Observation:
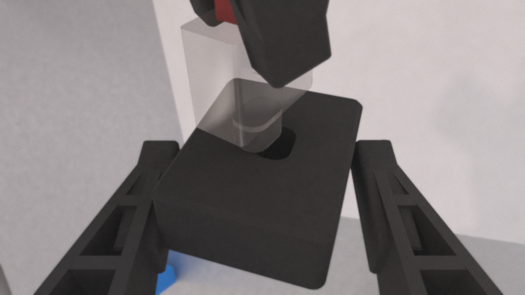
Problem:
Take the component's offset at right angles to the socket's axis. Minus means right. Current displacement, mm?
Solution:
4 mm

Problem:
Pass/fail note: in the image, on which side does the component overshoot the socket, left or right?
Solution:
Left

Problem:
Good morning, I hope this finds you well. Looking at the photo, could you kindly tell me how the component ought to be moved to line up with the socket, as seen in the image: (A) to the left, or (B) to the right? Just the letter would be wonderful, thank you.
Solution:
B

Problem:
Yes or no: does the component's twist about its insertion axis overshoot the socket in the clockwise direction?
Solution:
Yes

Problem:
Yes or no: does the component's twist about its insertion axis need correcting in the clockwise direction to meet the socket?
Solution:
No

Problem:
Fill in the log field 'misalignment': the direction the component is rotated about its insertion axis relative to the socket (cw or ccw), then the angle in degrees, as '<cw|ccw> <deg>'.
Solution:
cw 18

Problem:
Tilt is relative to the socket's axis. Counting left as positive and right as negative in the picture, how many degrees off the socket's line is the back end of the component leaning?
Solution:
3°

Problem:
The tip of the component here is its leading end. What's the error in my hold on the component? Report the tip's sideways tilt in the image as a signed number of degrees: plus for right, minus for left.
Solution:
3°

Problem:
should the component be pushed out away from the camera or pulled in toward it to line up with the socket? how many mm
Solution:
pulled in toward the camera, 1 mm

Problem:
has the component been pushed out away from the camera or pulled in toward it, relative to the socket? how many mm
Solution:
pushed out away from the camera, 1 mm
